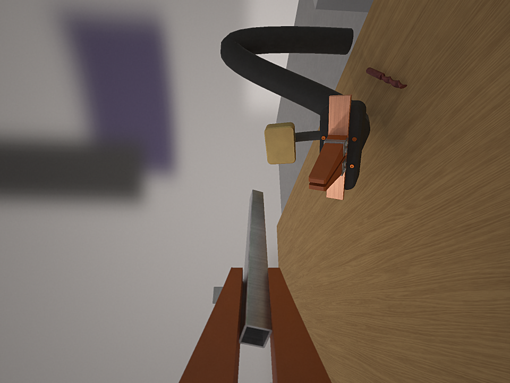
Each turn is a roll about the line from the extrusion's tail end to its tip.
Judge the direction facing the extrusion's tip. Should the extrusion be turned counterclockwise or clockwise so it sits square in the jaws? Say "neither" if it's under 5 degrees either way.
Clockwise
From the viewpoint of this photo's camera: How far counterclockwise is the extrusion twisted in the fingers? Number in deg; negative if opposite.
-16
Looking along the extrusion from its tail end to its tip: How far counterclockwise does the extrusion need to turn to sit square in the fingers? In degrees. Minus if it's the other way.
16
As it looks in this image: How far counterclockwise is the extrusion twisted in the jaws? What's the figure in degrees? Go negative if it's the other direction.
-16
